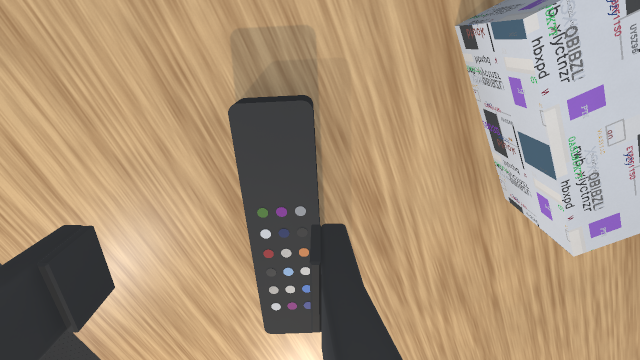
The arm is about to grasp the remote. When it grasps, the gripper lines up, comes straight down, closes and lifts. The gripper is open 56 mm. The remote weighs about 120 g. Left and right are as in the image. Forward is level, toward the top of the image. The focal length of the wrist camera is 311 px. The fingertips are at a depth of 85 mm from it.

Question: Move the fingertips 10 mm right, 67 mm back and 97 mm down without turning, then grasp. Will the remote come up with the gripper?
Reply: No.

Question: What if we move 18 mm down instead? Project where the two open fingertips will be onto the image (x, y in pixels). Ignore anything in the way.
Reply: (140, 222) and (312, 221)

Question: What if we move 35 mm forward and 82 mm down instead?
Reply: (194, 85) and (314, 85)

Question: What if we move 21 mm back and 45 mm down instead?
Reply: (184, 231) and (314, 230)
